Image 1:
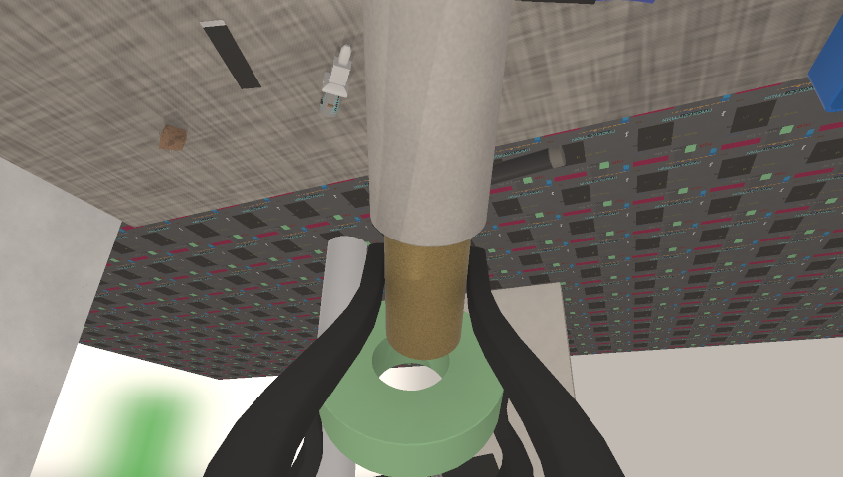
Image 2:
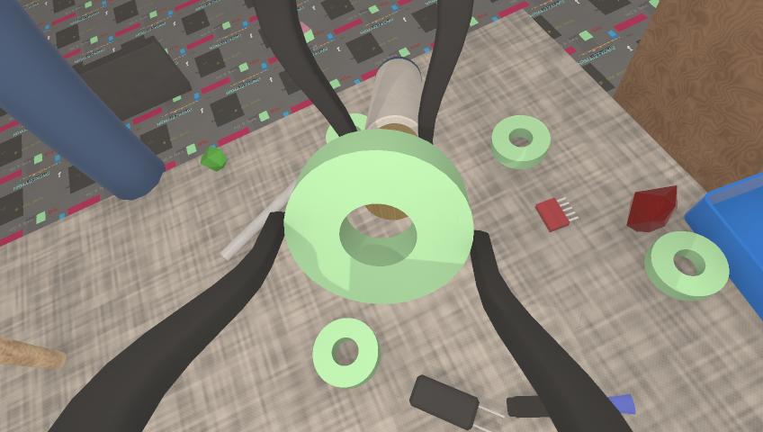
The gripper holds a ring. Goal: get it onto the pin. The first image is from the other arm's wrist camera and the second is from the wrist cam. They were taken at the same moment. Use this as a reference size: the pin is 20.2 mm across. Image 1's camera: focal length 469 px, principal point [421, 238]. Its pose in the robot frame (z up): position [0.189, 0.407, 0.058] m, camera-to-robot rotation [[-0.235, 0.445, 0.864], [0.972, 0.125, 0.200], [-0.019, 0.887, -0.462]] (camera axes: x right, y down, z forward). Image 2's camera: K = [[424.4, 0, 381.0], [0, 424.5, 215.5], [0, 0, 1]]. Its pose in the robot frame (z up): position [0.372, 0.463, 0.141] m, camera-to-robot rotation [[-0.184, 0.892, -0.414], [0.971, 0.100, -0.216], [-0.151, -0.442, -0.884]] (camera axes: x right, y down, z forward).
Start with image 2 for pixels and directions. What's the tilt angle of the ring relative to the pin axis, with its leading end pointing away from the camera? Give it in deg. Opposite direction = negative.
0.0

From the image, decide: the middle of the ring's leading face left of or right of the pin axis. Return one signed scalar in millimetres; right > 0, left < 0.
-3

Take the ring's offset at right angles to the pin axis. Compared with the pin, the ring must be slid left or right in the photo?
Right

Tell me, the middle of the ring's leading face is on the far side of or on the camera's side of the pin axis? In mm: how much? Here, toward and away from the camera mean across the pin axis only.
0 mm
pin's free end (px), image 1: [423, 331]
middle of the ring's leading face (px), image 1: [410, 358]
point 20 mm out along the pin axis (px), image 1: [421, 381]
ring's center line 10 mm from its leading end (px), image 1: [410, 382]
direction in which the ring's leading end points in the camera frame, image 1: [0.03, -0.84, -0.54]
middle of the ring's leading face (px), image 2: [380, 209]
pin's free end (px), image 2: [392, 194]
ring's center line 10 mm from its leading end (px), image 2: [378, 229]
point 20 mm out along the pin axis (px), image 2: [390, 230]
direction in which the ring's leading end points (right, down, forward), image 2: [0.05, -0.56, 0.83]
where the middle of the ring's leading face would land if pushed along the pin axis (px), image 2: [382, 193]
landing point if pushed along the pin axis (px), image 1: [411, 332]

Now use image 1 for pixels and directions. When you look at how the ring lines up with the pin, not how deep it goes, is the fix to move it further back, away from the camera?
Yes
